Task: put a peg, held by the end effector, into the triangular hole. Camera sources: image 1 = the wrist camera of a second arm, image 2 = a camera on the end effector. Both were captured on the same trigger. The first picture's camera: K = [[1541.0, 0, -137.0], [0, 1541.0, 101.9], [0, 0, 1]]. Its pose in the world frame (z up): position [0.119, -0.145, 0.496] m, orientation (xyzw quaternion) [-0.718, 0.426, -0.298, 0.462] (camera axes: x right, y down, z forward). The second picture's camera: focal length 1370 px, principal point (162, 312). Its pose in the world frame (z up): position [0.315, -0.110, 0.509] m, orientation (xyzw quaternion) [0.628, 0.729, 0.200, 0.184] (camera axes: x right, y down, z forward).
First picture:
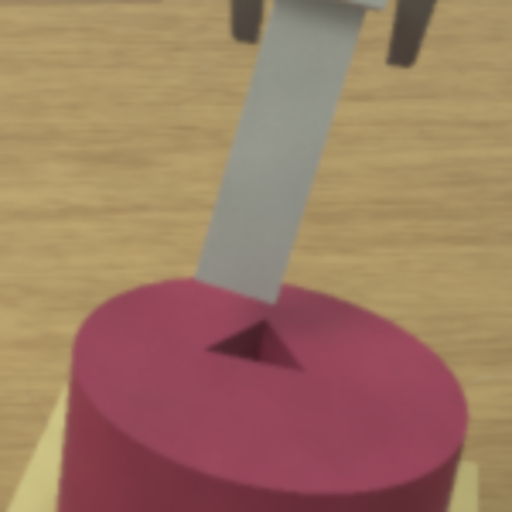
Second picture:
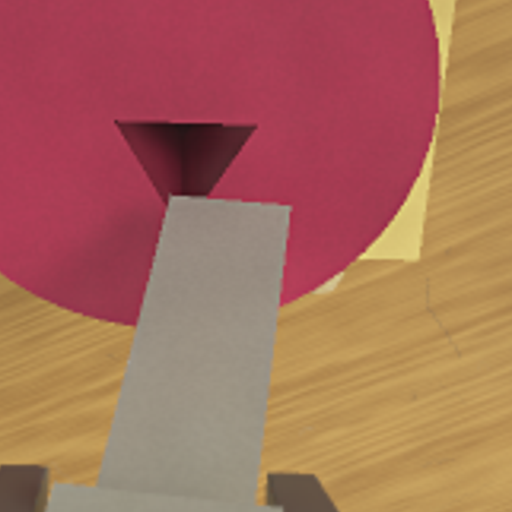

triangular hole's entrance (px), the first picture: (258, 346)
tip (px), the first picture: (237, 282)
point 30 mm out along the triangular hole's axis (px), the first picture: (278, 217)
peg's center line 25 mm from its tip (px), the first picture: (269, 173)
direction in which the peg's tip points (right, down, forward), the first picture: [-0.18, 0.92, 0.35]
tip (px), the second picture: (228, 229)
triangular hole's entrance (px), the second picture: (184, 160)
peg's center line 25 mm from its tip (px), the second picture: (209, 335)
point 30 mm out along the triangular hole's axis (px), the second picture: (184, 261)
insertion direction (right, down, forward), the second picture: [0.02, -0.52, 0.85]
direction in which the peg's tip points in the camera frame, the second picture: [0.14, -0.59, 0.80]
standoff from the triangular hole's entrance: 10.7 mm
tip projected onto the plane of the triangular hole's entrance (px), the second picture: (227, 195)
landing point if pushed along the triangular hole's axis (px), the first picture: (230, 326)

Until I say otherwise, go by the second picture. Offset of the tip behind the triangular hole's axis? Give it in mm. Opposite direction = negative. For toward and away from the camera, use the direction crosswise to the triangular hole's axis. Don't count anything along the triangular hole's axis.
5.9

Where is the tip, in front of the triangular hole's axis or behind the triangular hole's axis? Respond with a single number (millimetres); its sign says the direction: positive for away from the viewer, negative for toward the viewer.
5.9

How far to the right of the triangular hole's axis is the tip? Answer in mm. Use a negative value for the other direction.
6.1

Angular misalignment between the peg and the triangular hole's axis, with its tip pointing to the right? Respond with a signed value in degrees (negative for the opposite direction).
7.2

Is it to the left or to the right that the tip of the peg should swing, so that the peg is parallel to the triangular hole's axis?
left

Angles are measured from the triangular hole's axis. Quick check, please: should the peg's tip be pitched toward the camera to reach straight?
No
